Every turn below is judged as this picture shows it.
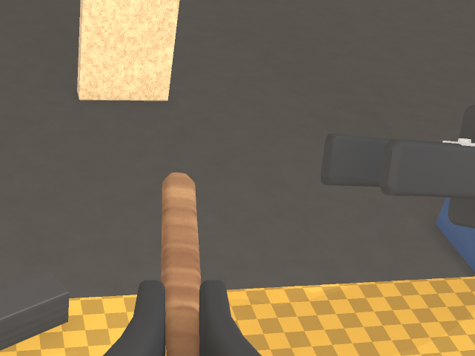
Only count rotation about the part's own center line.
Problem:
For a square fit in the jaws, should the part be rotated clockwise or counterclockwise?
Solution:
counterclockwise

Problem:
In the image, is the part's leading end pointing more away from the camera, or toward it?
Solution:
away
